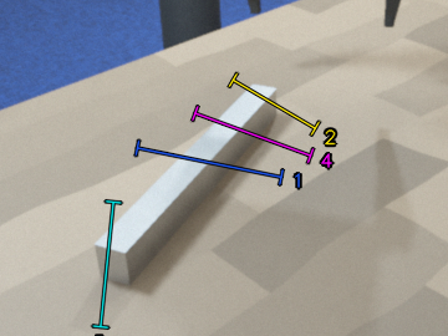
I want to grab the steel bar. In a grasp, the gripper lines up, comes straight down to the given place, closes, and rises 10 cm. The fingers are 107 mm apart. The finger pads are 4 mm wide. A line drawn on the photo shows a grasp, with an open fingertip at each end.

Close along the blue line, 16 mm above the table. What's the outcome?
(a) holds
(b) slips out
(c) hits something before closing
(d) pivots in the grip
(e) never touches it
a
